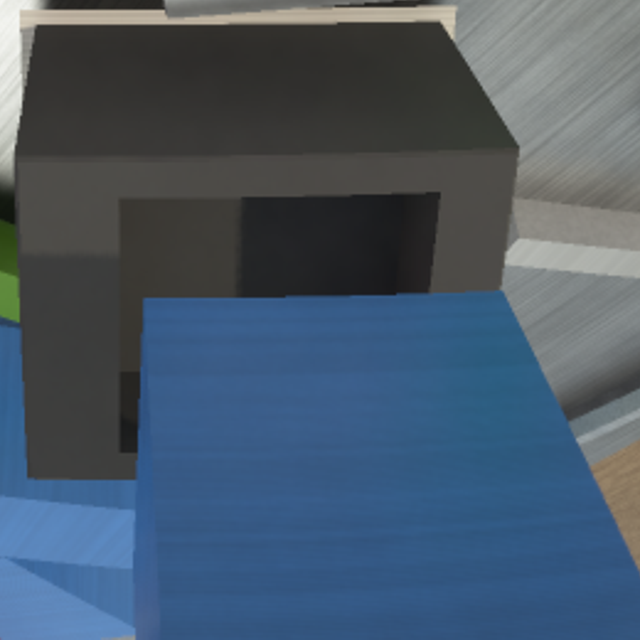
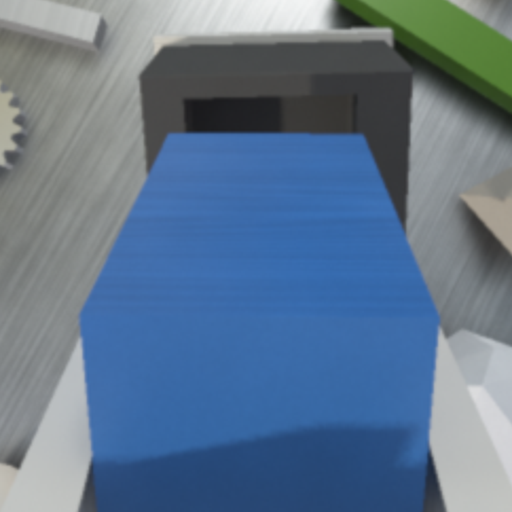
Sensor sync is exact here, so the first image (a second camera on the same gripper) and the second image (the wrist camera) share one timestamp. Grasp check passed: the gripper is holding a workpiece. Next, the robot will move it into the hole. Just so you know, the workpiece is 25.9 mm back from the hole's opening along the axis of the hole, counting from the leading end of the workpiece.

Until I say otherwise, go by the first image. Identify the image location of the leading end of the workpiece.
x=310, y=439

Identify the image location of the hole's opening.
x=274, y=331

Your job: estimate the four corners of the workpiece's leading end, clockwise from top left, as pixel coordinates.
x=143, y=297, x=502, y=290, x=450, y=552, x=132, y=563

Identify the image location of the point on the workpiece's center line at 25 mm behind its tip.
x=342, y=584

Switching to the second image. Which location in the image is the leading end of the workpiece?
x=265, y=223

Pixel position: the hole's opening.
x=271, y=179

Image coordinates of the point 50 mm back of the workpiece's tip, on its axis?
x=262, y=340

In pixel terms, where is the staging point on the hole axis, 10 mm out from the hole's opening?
x=272, y=192

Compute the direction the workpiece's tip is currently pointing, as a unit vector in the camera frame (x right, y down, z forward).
[0.01, -0.35, 0.94]

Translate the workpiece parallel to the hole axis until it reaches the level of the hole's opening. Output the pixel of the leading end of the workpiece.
x=265, y=185

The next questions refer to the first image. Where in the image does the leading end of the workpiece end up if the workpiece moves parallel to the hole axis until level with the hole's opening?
x=287, y=320

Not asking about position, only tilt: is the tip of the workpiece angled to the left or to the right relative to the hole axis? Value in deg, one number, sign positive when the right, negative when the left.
-1

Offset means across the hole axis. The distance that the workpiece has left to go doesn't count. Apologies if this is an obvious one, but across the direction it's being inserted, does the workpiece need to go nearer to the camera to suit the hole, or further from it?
further

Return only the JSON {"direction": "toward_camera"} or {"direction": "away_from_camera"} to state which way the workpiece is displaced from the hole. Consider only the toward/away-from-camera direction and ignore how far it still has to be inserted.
{"direction": "toward_camera"}

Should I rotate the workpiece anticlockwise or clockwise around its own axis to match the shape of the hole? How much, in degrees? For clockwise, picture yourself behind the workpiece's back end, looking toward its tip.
Anticlockwise, 1°

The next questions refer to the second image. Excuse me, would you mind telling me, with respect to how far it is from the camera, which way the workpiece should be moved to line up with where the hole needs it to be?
Nearer the camera

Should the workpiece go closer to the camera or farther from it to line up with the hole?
Closer
